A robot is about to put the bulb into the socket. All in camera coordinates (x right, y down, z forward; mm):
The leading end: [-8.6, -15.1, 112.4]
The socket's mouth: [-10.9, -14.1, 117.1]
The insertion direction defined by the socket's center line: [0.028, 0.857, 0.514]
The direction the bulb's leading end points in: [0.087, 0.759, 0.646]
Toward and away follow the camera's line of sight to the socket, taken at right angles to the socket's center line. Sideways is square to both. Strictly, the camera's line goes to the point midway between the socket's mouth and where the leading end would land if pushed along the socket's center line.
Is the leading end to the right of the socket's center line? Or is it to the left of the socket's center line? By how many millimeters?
Right, 2.1 mm

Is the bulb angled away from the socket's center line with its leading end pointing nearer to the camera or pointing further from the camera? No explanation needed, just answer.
Further

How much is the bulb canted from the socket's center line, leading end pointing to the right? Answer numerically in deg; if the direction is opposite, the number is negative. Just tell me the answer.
4

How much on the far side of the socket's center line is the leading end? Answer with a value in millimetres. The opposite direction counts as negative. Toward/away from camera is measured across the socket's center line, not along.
-3.7
